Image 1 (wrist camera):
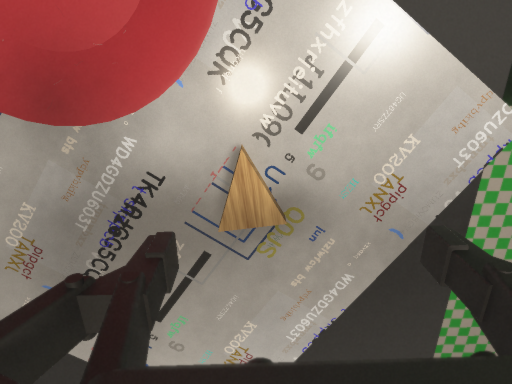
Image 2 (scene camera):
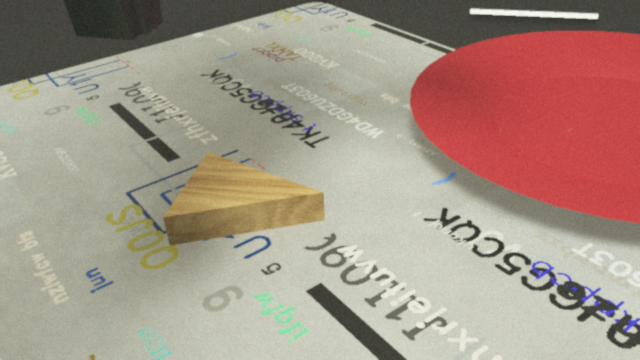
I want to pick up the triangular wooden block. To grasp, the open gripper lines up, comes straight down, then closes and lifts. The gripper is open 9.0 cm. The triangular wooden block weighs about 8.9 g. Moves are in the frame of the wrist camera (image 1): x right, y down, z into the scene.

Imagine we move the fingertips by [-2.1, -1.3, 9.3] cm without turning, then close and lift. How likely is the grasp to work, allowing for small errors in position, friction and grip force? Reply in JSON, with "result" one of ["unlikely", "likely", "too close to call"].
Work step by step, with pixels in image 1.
Open fingertips: [179, 204] and [318, 201]
Their height above the table: 0.6 cm
Way in: clear.
The fingers overlap it by 0.7 cm from their tips.
Width at the pads: 3.7 cm
Once gripped, the pads press on it about 25° from head-on.
Weight: about 8.9 g
Center of mass: [248, 199], 0.3 cm horizontally from the middle of where it's gripped
The pads can hold that.
Answer: {"result": "likely"}

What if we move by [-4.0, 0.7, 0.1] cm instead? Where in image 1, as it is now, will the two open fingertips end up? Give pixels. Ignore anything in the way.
[70, 269] and [314, 262]
